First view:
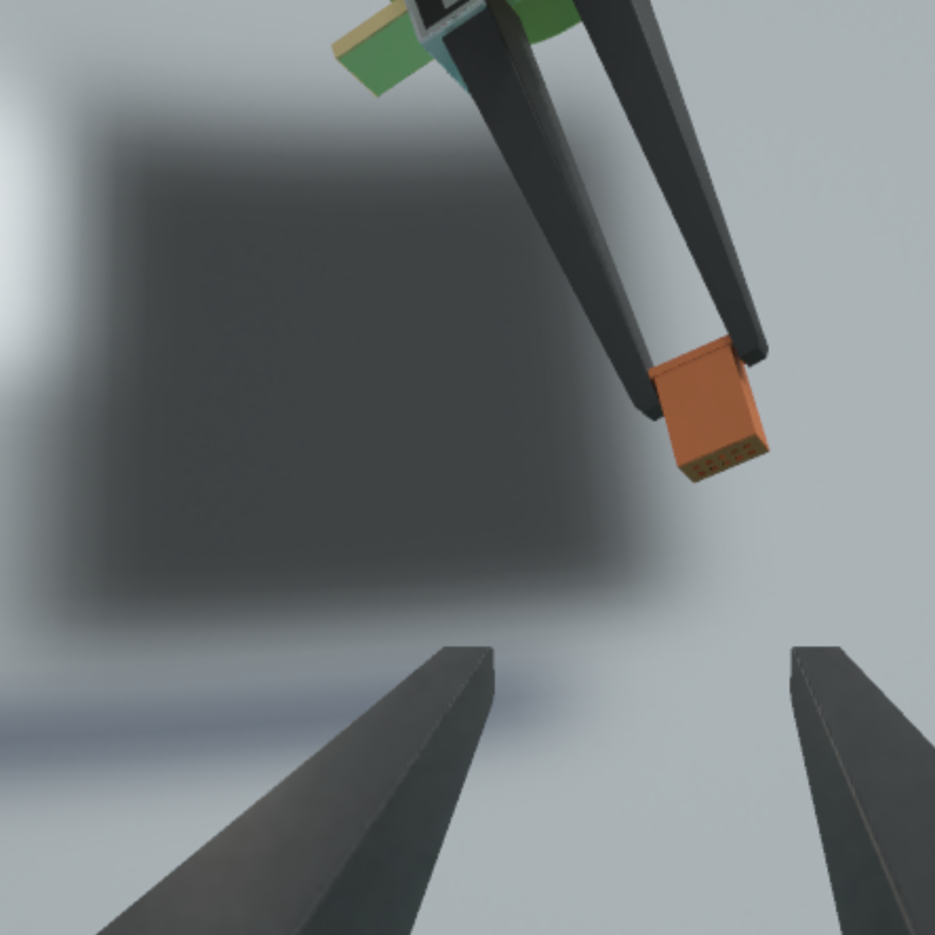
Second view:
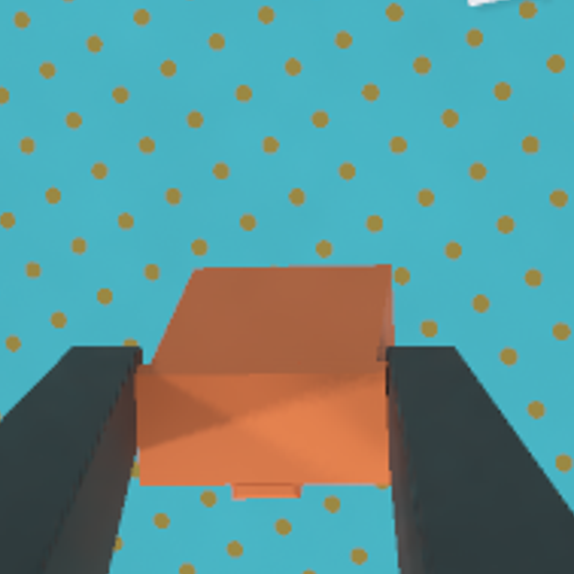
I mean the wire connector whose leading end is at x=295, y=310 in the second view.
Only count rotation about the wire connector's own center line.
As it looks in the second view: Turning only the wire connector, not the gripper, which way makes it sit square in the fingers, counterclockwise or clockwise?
Clockwise
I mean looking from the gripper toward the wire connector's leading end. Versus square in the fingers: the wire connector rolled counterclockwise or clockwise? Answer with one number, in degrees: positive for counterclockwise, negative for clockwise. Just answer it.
3
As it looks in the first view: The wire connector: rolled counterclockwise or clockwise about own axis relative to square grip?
Clockwise
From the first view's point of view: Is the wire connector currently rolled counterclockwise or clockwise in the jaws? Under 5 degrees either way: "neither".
neither
